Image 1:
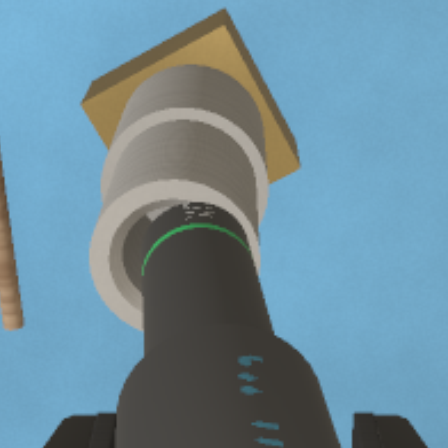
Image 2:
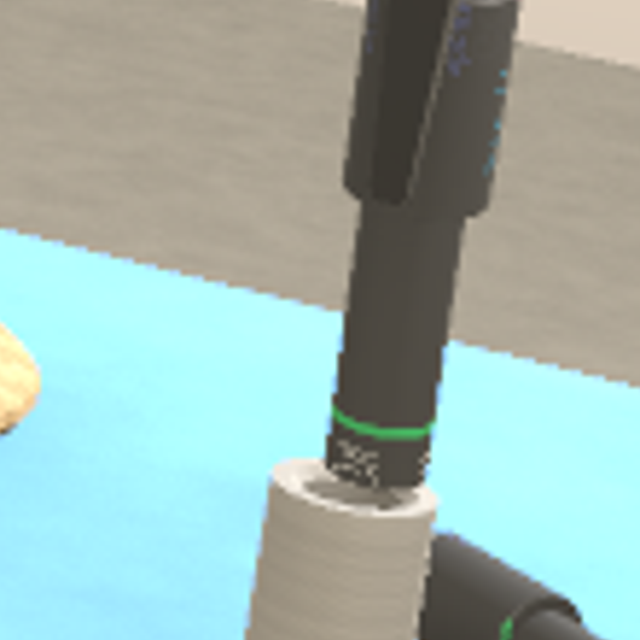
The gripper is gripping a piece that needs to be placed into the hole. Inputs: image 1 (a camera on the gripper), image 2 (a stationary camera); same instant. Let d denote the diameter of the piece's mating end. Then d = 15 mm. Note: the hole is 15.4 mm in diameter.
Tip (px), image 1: [195, 253]
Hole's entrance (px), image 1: [174, 261]
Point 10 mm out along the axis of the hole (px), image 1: [170, 290]
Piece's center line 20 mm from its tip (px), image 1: [205, 317]
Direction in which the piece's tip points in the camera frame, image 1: [-0.10, -0.41, 0.91]
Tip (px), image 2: [375, 468]
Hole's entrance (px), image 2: [354, 486]
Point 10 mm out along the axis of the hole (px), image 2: [365, 420]
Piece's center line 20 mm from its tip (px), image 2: [393, 340]
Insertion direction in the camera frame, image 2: [-0.12, 0.97, 0.22]
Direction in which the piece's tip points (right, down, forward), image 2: [-0.09, 0.95, 0.30]
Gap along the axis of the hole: 4.3 mm
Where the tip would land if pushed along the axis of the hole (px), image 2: [370, 496]
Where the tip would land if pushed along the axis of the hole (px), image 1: [196, 241]
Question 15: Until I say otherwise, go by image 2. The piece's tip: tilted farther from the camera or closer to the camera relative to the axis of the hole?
Farther
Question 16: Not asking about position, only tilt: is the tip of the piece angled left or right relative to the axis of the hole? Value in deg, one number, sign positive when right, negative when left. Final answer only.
1
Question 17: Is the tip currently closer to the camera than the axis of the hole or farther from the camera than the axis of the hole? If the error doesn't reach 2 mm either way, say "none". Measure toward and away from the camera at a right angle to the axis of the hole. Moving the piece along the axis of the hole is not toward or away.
Closer
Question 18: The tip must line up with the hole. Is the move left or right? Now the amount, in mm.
2.5 mm left
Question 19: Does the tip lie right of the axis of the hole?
Yes
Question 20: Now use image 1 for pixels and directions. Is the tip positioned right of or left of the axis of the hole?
Right
